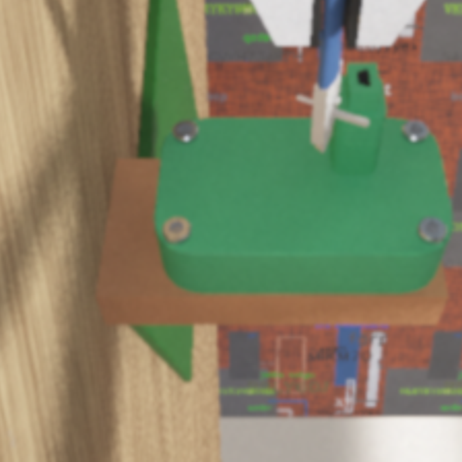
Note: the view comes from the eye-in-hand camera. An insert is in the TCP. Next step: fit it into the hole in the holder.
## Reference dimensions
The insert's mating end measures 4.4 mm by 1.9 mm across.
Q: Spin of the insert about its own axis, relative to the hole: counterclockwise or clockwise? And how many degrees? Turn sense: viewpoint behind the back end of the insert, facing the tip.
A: Hard to tell from this view: somewhere between 31° clockwise and 1° counterclockwise. A closer look or another angle would help.

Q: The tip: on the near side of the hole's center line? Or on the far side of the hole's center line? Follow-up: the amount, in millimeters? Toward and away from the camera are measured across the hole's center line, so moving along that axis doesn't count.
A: 21.2 mm to the near side

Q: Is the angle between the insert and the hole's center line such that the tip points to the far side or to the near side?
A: far side

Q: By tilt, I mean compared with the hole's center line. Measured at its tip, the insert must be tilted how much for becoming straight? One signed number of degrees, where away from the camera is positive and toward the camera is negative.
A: -10°

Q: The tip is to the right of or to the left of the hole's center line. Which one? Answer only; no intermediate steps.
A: left

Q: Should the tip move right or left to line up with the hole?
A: right

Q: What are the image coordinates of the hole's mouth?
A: (363, 77)

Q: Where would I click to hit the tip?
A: (322, 142)

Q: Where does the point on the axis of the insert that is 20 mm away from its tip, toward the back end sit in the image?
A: (327, 80)

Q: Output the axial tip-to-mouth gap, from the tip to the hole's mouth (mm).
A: 3.2

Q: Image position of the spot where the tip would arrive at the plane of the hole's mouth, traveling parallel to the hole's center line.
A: (321, 152)
